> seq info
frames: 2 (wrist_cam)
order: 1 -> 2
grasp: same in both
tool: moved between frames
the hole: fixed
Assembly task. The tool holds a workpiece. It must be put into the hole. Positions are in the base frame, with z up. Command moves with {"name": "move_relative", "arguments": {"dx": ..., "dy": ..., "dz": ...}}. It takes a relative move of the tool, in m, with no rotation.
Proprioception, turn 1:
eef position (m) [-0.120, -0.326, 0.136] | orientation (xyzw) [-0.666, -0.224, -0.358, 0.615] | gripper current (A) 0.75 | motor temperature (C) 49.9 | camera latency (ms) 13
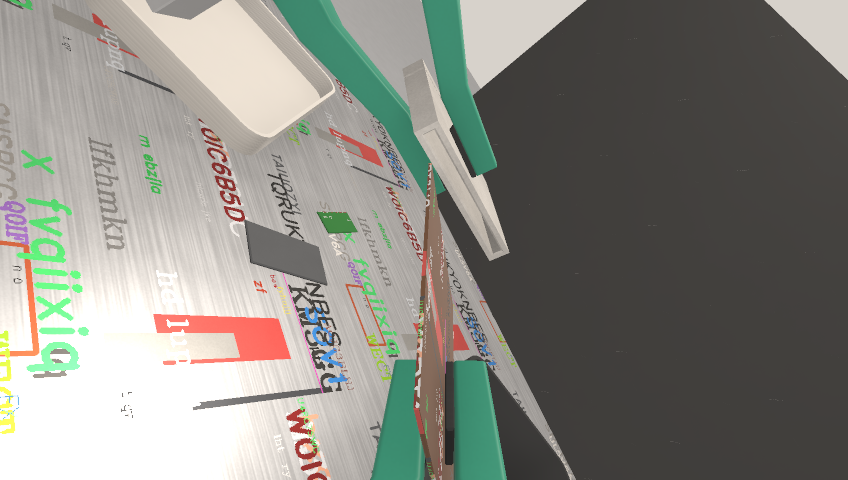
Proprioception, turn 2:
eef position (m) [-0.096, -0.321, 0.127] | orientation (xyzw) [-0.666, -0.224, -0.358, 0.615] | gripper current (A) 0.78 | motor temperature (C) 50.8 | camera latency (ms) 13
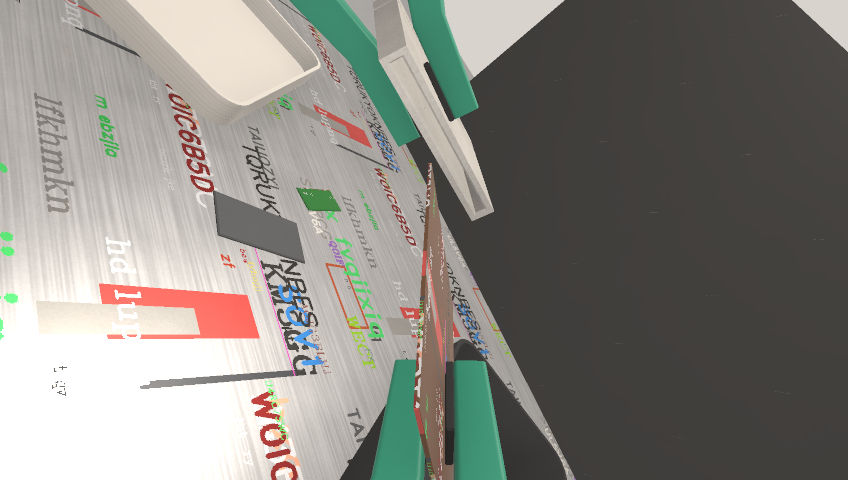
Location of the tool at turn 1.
[-0.120, -0.326, 0.136]
